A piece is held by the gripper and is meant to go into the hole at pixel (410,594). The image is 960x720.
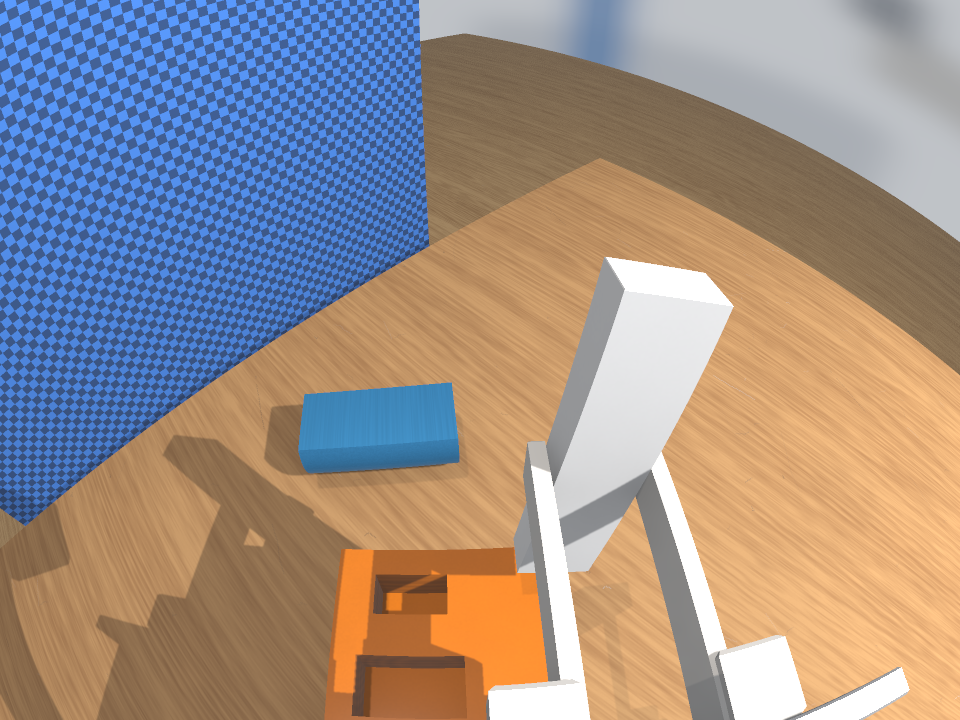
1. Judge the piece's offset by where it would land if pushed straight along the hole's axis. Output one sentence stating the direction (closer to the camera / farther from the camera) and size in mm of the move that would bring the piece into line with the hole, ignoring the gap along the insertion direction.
Move it 4.9 mm closer to the camera.
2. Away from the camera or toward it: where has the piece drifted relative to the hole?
Away from it
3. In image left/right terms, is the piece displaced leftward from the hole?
No
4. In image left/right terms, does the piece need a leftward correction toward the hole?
Yes
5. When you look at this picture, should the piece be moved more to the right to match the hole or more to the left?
left
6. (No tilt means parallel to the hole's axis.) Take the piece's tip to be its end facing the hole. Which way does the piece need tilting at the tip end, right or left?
Right
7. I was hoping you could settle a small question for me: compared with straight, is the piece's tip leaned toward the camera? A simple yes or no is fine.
Yes
